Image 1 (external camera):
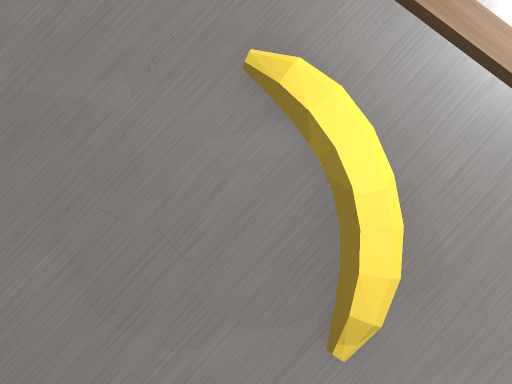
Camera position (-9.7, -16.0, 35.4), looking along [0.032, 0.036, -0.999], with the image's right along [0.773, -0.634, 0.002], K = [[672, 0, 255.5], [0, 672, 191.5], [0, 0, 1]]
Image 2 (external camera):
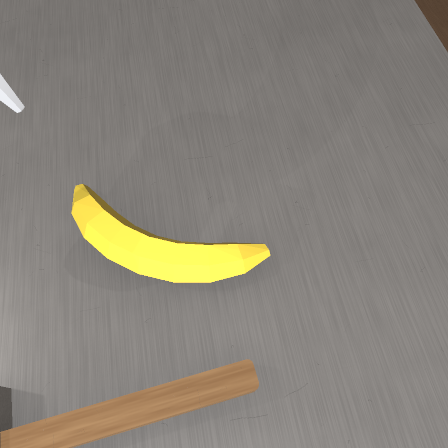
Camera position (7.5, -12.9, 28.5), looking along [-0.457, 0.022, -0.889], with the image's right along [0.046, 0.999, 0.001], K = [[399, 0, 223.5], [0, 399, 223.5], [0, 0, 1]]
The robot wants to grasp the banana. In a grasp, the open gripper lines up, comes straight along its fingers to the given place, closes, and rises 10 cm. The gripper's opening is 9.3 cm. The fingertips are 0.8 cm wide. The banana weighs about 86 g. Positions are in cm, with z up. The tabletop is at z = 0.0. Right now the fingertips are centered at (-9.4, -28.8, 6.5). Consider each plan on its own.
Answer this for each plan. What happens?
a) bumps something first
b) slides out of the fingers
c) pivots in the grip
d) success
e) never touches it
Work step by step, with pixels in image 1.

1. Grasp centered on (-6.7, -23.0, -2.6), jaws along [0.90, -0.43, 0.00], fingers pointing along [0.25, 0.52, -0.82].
Open fingertips: (295, 305) and (455, 265)
Their height above the table: -2.6 cm
Way in: a finger hits the table at (487, 308).
Answer: a

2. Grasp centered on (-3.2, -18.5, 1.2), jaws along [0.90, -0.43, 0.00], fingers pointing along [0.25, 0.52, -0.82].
Open fingertips: (296, 202) and (472, 159)
Their height above the table: 1.2 cm
Way in: clear.
The fingers overlap it by 2.2 cm from their tips.
Width at the pads: 3.2 cm
Once gripped, the pads press on it head-on.
Weight: about 86 g
Center of mass: (346, 189)
The pads can hold that.
Answer: d

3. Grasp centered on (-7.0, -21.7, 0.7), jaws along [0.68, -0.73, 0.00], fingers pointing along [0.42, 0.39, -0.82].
Open fingertips: (274, 264) and (454, 287)
Their height above the table: 0.7 cm
Way in: clear.
The fingers overlap it by 2.3 cm from their tips.
Width at the pads: 3.0 cm
Once gripped, the pads press on it head-on.
Weight: about 86 g
Center of mass: (346, 189)
The pads can hold that.
Answer: d

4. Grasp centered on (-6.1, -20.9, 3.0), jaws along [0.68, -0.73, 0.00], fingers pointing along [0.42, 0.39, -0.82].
Open fingertips: (281, 242) and (473, 268)
Their height above the table: 3.0 cm
Way in: clear.
Between the pads: nothing. They close 0.1 cm short of it.
Answer: e

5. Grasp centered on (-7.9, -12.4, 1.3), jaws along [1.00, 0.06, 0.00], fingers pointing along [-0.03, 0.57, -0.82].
Open fingertips: (169, 207) and (304, 84)
Their height above the table: 1.3 cm
Way in: a finger hits the banana at (324, 98).
Answer: a

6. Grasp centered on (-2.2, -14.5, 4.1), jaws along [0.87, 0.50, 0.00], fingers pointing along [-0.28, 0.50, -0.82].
Open fingertips: (321, 189) and (391, 5)
Their height above the table: 4.1 cm
Way in: clear.
Between the pads: nothing. They close 1.4 cm short of it.
Answer: e
